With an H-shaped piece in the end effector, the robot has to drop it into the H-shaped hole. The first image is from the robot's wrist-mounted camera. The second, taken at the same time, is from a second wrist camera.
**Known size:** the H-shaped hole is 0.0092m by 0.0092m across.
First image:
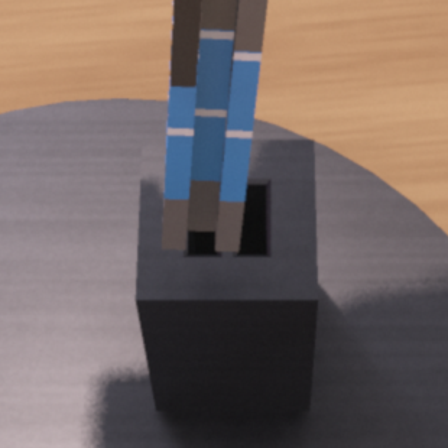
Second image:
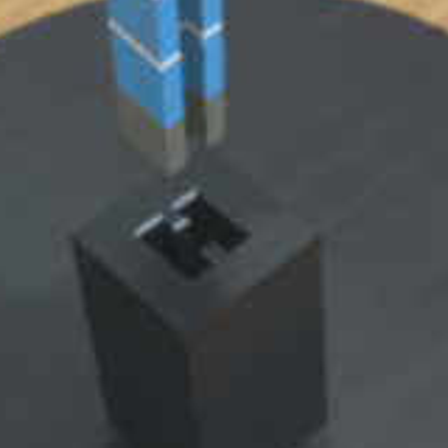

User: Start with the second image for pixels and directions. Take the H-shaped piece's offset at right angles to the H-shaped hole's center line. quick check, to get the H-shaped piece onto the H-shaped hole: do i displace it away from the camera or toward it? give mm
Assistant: toward the camera, 6 mm

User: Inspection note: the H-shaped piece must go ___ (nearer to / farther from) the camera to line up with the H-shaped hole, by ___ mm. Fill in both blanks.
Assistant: Nearer to, 6 mm

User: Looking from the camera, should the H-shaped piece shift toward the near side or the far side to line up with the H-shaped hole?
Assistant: Near side

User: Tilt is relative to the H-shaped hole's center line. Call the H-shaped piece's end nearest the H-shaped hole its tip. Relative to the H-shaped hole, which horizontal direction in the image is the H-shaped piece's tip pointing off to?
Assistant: Left

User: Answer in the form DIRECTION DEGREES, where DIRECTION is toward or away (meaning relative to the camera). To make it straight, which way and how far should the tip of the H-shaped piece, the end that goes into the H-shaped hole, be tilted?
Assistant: toward 10

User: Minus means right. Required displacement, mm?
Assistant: -1 mm

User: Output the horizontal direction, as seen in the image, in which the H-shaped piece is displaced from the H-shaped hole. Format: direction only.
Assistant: left
